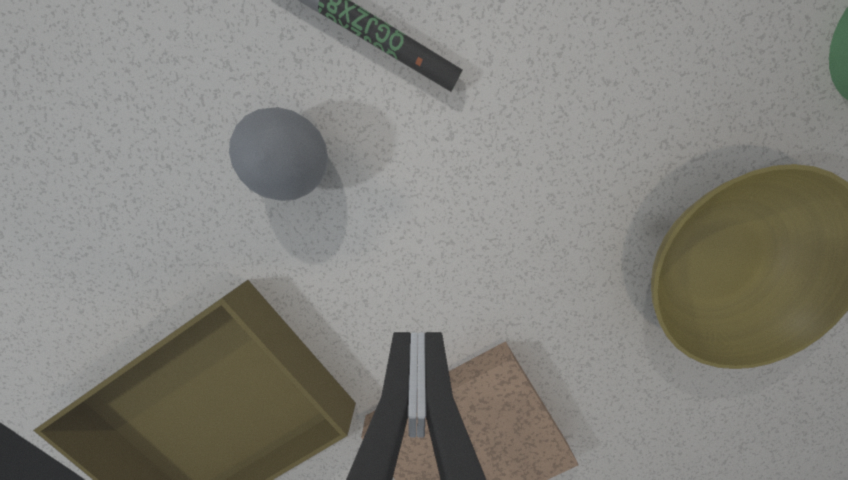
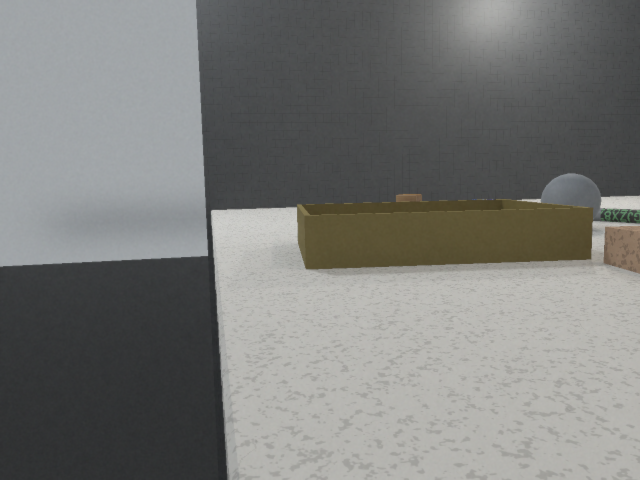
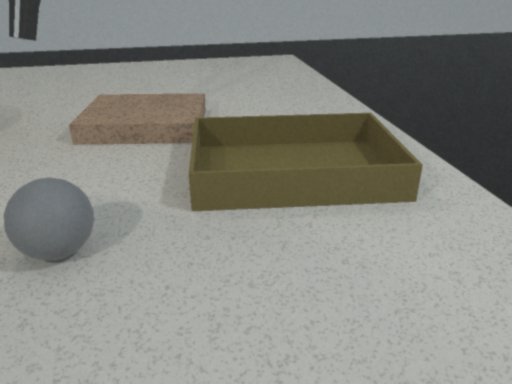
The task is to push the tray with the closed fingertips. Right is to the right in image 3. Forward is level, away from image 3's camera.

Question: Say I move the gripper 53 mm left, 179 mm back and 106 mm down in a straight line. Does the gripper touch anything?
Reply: No
